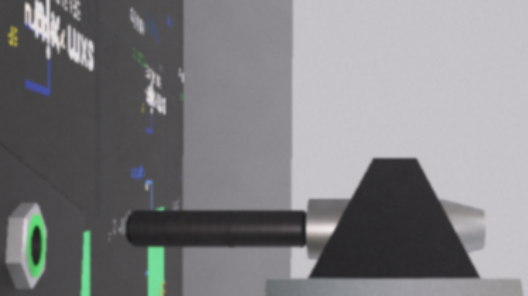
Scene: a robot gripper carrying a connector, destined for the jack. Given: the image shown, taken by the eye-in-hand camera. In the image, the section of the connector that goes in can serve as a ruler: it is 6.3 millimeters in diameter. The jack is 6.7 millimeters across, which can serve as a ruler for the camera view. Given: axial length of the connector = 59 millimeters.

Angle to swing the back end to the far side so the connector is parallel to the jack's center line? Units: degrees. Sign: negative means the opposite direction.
9.2
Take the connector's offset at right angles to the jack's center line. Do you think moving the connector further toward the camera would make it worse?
No
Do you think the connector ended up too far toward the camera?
No
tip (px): [129, 228]
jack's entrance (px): [36, 245]
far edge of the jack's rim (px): [41, 245]
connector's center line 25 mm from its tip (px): [279, 228]
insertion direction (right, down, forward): [-0.98, -0.01, -0.20]
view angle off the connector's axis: 71.8°
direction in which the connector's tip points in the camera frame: [-1.00, 0.00, -0.04]
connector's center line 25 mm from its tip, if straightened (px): [281, 228]
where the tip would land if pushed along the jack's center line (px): [39, 228]
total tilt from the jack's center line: 9.2°
